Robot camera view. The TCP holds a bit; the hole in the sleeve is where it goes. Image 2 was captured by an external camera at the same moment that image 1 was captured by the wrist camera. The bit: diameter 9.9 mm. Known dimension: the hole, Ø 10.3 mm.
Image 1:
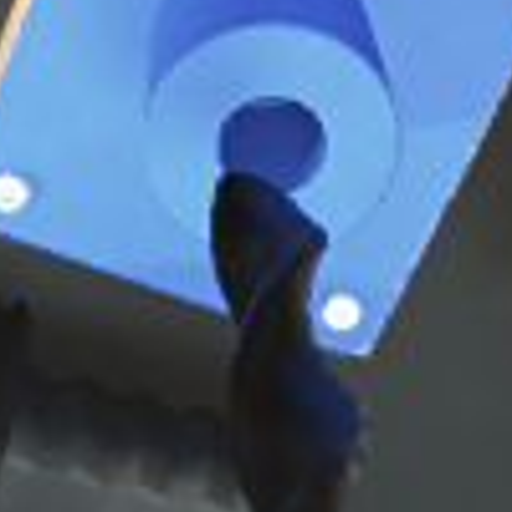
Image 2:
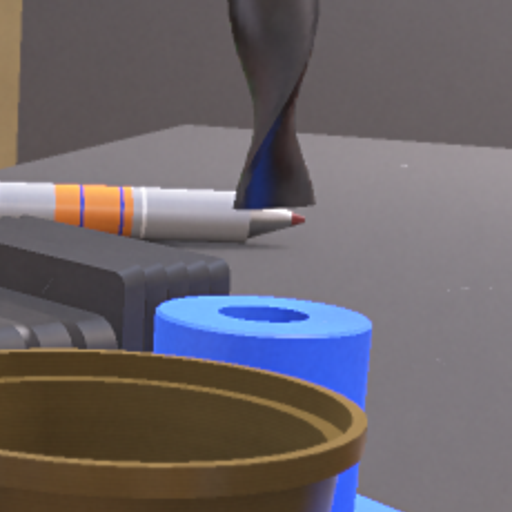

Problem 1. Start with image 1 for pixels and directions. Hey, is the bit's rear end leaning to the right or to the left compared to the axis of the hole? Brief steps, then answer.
Leading end at [263, 206]
30 mm back along its center line: [298, 418]
If it were straight, that would be at [277, 394]
The difference has a component of 18.8 px to the right
At about 14.52 px/mm, that's 18.8 / 14.52 = 1.3 mm
Its rear end leans asin(1.3 / 30) = 2° that way, so its leading end points to the left
Answer: right
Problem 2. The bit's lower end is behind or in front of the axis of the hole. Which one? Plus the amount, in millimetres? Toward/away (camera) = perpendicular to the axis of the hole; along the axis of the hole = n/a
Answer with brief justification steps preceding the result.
Image 1: leading end at [263, 206], hole at [272, 147]
Image 2: leading end at [274, 206], hole at [263, 313]
Let g be the gap along the axis, d the offset away from image 1's camera, and s the offset to the right in image 1
s ≈ -1.3 mm
In image 1 it looks 5.0 mm out along the axis: 0.41 g + 0.91 d + 0.01 s = 5.0
In image 2 it looks 11.8 mm out along the axis: 0.99 g + 0.07 d - 0.15 s = 11.8
Solving: g = 11.7 mm, d = 0.2 mm
Answer: 0.2 mm behind
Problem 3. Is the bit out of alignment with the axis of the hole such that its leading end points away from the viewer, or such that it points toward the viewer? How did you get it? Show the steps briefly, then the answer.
If it were straight, the bit would be seen about 26° from end-on
It's seen about 30° from end-on
Its rear end leans 30 - 26 = 4° away from the viewer, so its leading end points toward the viewer
Answer: toward
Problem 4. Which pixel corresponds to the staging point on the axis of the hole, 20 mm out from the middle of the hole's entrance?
[282, 245]
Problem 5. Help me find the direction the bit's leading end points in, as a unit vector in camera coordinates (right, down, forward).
[0.06, -0.38, 0.92]
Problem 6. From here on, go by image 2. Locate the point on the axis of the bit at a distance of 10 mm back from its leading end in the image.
[274, 114]
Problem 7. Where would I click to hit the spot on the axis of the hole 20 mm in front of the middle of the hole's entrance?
[277, 131]
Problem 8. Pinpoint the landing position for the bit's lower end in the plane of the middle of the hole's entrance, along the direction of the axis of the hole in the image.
[266, 312]
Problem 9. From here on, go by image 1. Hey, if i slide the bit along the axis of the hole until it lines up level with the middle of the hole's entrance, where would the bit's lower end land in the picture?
[258, 151]
